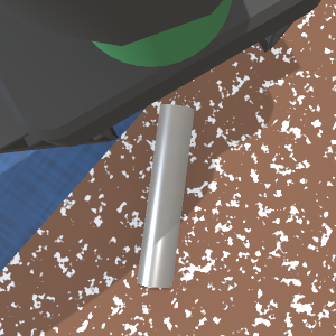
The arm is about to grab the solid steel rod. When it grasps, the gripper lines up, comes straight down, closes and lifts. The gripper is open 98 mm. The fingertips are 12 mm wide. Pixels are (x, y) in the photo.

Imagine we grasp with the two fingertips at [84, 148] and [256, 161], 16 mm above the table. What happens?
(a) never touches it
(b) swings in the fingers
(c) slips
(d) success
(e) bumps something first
c
